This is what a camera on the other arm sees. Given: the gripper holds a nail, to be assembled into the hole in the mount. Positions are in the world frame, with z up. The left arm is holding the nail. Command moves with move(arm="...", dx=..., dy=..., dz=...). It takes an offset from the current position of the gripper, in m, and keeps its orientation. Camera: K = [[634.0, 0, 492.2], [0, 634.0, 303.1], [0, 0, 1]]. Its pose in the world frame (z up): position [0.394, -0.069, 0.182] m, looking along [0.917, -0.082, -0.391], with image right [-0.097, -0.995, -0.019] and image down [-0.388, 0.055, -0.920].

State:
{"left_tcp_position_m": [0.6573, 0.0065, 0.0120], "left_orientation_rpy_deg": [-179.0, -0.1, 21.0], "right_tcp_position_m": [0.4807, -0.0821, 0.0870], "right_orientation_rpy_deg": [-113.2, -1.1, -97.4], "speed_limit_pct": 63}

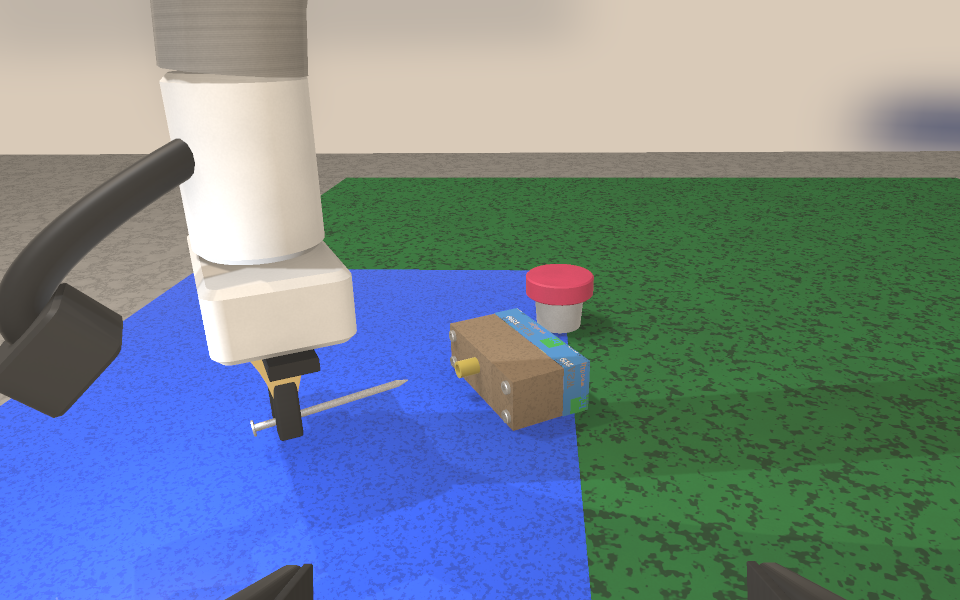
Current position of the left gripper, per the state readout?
[0.6573, 0.0065, 0.0120]
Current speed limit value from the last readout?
63%
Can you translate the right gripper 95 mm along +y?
move(arm="right", dx=0.0000, dy=0.0950, dz=0.0000)
